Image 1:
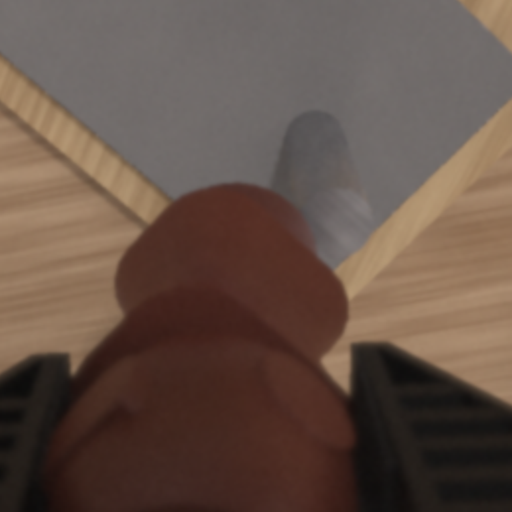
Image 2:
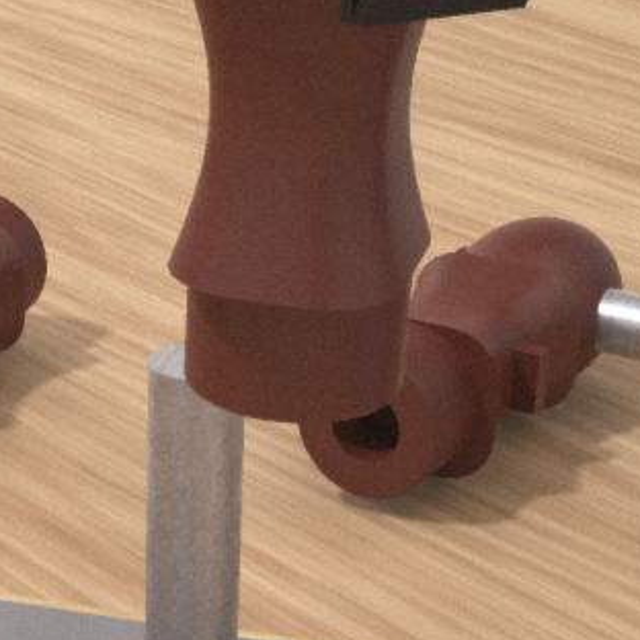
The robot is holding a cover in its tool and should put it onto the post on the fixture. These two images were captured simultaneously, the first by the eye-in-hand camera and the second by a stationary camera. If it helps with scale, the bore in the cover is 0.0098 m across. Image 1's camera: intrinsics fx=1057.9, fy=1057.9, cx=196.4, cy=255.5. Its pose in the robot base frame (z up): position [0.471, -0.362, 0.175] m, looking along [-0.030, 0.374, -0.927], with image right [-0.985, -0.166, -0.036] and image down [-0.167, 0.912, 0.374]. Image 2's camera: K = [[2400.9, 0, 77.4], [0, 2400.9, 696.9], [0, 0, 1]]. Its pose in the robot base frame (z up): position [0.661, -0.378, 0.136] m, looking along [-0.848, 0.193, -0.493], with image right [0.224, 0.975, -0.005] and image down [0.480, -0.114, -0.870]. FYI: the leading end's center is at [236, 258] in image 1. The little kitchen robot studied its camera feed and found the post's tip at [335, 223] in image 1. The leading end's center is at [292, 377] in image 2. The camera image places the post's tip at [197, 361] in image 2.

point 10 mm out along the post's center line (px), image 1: [342, 253]
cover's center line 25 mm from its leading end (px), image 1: [224, 347]
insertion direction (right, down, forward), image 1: [0.04, -0.37, 0.93]
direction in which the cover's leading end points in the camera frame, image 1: [0.08, -0.37, 0.92]
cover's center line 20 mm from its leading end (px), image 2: [306, 170]
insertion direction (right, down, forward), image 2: [0.00, 0.87, 0.49]
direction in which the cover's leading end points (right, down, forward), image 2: [-0.01, 0.85, 0.53]
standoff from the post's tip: 0.0023 m
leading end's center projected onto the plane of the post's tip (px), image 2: [291, 400]
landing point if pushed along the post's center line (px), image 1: [236, 251]
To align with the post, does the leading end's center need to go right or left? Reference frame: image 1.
right
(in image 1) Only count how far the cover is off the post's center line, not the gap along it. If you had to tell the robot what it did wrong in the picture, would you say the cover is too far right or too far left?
I'd say it's too far left.
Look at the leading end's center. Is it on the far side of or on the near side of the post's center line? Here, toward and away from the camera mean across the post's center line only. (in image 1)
far side
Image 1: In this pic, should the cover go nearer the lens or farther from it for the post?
Nearer
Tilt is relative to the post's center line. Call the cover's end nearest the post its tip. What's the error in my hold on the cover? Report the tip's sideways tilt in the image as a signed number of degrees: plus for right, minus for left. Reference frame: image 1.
3°
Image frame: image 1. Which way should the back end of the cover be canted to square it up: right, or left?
It should be canted right.
